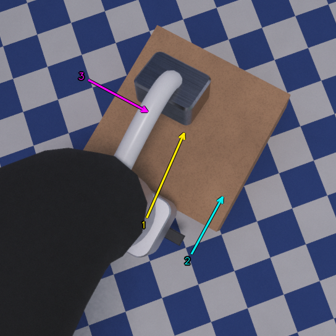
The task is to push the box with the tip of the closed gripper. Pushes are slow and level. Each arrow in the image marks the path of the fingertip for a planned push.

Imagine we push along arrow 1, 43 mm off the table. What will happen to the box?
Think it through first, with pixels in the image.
The push goes from [147, 217] to [183, 133].
In the image, it goes mostly up.
The center of mass is at [189, 130]. Projected to the push's height, it's at [186, 126].
The push's line passes through the center of mass.
Pushing up, through the center of mass, slides it with almost no turn.
Answer: It slides along with almost no turn.
